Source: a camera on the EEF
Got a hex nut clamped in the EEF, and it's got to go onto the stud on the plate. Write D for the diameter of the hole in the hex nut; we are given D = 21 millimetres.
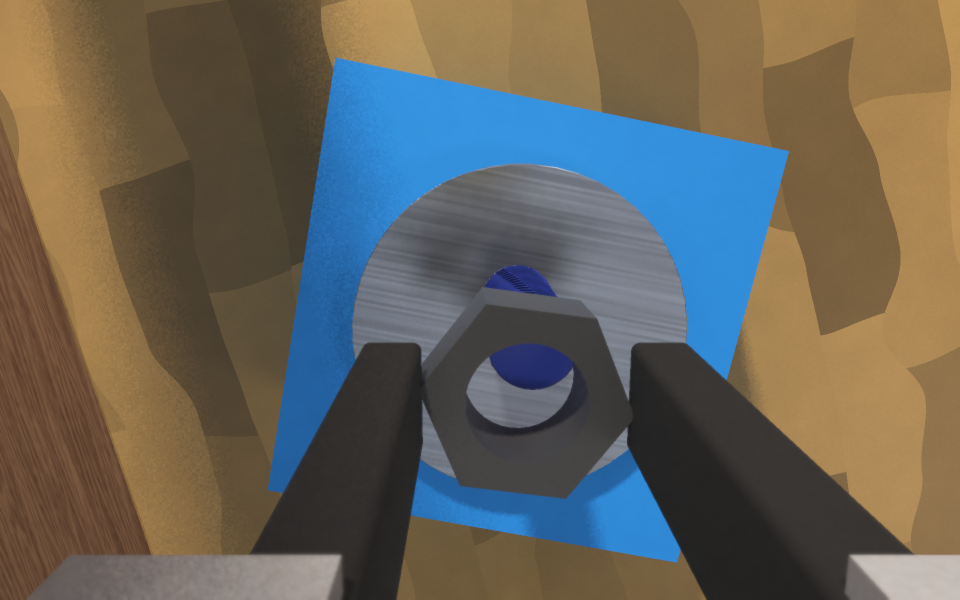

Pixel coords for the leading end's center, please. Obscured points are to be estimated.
(518, 375)

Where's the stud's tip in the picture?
(533, 346)

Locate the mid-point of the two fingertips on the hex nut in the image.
(525, 396)

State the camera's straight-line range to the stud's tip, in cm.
15.8 cm

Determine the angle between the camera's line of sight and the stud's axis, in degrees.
16

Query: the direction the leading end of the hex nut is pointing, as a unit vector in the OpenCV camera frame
[-0.03, -0.18, 0.98]

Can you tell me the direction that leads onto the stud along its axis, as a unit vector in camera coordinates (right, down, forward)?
[-0.01, -0.19, 0.98]

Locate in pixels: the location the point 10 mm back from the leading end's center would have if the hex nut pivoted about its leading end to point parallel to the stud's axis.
(522, 391)

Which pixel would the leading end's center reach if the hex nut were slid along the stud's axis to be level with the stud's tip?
(513, 355)

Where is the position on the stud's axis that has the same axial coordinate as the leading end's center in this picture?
(540, 366)

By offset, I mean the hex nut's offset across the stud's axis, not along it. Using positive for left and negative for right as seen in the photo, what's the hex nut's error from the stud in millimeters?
+4.6 mm

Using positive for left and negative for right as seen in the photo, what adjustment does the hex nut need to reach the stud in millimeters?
-4.6 mm
